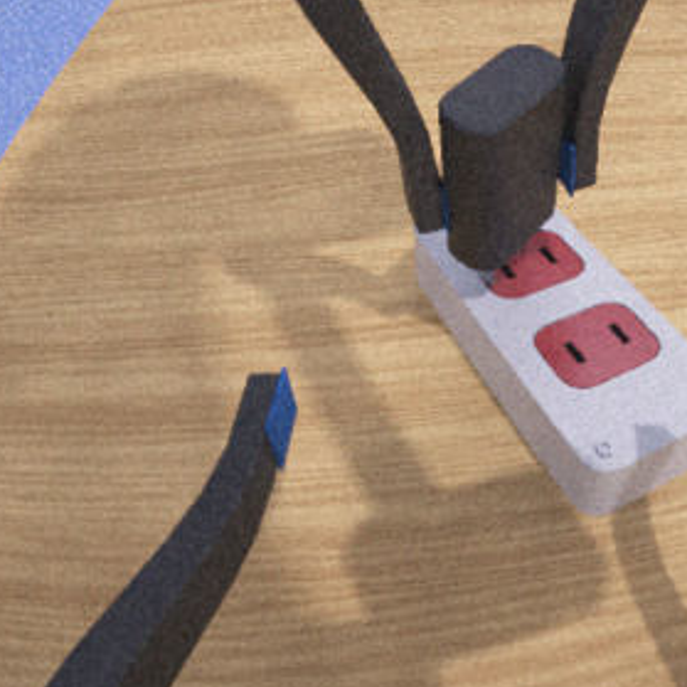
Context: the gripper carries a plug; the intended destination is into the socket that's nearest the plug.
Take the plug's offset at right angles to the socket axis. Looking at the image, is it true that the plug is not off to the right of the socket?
Yes

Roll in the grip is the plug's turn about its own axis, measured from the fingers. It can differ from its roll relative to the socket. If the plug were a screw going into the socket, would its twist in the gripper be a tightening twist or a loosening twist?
It would be a loosening twist of 30 degrees.

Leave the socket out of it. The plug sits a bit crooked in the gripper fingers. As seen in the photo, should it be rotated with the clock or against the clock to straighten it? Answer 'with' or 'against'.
with

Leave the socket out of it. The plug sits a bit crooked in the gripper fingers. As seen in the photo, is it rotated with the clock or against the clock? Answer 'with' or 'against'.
against

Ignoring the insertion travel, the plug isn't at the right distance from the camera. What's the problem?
It's too close to the camera.

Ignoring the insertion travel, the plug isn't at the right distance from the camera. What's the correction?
Move it farther from the camera.

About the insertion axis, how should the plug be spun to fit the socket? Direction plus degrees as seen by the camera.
CW 22°

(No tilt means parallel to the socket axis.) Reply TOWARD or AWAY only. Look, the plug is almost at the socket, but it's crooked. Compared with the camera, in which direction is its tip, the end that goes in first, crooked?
AWAY

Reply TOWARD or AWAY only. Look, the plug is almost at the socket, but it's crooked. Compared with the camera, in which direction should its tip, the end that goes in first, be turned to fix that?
TOWARD

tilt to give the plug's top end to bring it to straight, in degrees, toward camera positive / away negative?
-13°
